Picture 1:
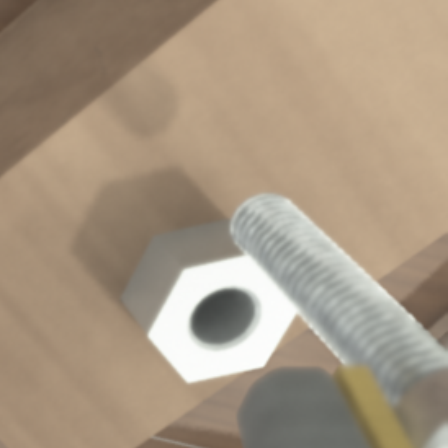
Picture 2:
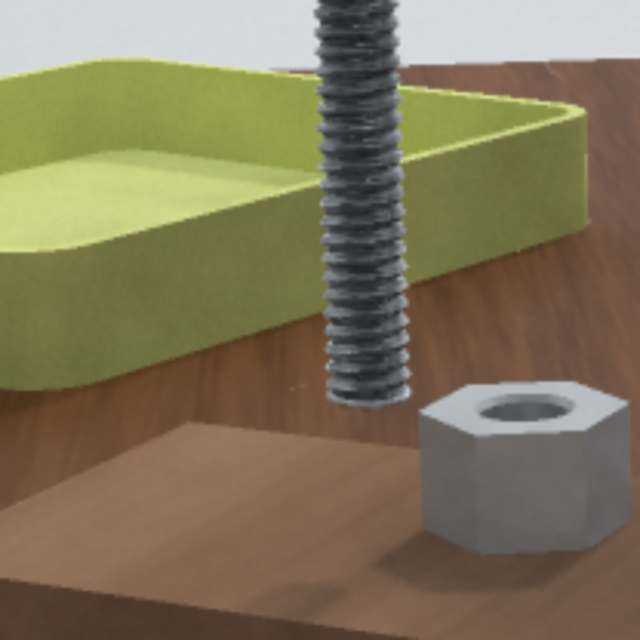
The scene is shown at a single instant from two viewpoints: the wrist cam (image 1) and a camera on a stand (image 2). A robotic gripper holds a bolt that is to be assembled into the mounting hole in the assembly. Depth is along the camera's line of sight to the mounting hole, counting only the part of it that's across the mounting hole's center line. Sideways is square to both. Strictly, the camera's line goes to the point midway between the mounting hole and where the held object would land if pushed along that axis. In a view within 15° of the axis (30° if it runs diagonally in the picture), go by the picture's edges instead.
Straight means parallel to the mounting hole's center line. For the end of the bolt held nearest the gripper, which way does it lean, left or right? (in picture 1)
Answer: left
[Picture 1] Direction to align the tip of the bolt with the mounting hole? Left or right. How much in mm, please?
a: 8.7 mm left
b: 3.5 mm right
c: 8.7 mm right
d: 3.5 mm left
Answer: a
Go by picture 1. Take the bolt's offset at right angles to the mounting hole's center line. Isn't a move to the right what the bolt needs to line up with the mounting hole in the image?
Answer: No
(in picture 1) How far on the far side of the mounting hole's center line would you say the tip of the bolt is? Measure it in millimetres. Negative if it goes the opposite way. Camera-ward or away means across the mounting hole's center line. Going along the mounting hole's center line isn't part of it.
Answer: -7.8
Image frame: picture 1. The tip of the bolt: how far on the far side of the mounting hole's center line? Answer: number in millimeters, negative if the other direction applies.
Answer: -7.8
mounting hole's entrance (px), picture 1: (224, 319)
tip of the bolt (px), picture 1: (260, 220)
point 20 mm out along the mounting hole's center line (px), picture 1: (311, 416)
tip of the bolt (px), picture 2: (368, 398)
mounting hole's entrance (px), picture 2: (524, 407)
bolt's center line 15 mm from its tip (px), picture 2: (362, 191)
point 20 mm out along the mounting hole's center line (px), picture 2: (515, 134)
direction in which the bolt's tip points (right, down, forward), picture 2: [-0.01, 0.94, 0.33]
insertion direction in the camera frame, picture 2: [0.01, 0.96, 0.29]
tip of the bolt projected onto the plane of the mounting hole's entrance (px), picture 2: (370, 426)
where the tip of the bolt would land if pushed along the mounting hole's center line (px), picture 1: (251, 212)
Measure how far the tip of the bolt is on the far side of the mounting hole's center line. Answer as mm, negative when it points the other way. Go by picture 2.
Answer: -3.6
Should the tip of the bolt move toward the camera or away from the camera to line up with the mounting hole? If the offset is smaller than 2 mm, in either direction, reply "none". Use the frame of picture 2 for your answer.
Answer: away
